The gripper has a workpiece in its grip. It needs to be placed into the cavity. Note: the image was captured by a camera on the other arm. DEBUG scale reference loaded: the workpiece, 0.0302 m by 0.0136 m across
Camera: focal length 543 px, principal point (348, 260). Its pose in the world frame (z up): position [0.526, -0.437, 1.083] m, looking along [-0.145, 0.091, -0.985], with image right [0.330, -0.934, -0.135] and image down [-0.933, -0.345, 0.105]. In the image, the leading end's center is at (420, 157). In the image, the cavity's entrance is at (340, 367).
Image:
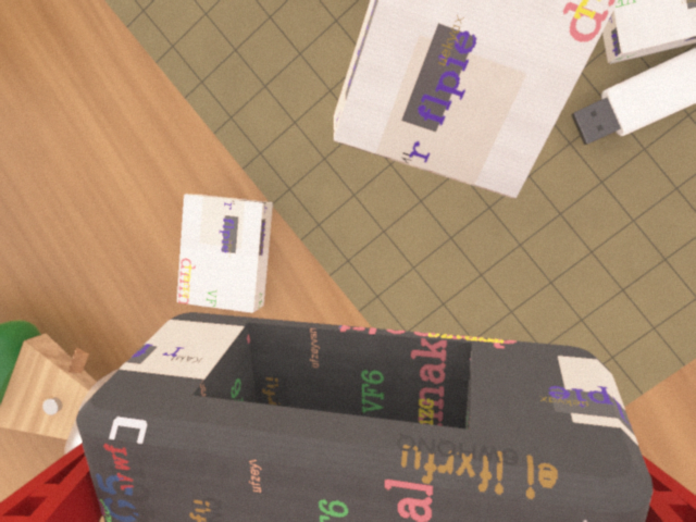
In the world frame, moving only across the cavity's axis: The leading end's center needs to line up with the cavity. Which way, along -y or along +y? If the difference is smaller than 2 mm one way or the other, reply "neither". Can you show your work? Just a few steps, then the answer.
Move right ≈ -12.1 mm, along [0.34, -0.94, -0.07]
Move to the far side ≈ -25.3 mm, along [0.26, 0.17, -0.95]
y: -12.1 × -0.94 + -25.3 × 0.17 = 7.1 mm
Answer: +y
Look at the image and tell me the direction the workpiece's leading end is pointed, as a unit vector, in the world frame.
[-0.94, 0.05, -0.33]
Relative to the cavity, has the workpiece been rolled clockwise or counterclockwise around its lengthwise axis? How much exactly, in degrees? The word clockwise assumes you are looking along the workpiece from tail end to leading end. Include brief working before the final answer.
Across its leading end, its midline runs from (333, 128) to (503, 183)
Matched to the cavity, that would run from (335, 123) to (507, 191)
So it's rolled about 14° counterclockwise
Answer: 14° counterclockwise
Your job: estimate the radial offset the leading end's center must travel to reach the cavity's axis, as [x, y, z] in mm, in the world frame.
[-10.8, 7.2, 24.9]
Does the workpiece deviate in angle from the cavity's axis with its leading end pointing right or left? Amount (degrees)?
20° left
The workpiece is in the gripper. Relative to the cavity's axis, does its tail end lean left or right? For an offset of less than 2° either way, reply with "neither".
right
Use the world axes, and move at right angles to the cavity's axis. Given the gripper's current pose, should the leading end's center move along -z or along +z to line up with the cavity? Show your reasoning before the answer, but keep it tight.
Move right ≈ -12.1 mm, along [0.34, -0.94, -0.07]
Move to the far side ≈ -25.3 mm, along [0.26, 0.17, -0.95]
z: -12.1 × -0.07 + -25.3 × -0.95 = 24.9 mm
Answer: +z
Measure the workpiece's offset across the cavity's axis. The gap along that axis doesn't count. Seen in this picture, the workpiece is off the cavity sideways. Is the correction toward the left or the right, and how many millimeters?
Toward the left, 12.1 mm
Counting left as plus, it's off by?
-12.1 mm
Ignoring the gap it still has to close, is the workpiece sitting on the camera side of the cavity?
No
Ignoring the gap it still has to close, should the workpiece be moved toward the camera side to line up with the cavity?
Yes
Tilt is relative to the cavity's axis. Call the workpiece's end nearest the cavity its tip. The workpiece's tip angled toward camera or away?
away
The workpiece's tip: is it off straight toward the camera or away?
Away, by 4°.
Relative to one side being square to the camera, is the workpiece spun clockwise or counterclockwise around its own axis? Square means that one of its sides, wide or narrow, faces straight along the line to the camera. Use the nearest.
counterclockwise
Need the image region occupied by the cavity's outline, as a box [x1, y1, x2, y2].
[191, 322, 471, 429]
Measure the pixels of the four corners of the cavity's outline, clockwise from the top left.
(247, 322), (471, 342), (469, 429), (191, 395)
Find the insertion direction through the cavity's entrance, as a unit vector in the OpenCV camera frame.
[0.03, 0.92, 0.40]
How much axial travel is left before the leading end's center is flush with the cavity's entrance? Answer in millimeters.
23.9 mm
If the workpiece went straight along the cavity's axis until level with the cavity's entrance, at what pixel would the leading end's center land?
(417, 287)
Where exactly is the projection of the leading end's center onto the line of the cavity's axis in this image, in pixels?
(334, 205)
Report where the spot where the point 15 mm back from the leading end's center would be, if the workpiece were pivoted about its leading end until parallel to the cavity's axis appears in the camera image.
(423, 59)
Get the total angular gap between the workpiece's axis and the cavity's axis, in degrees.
21
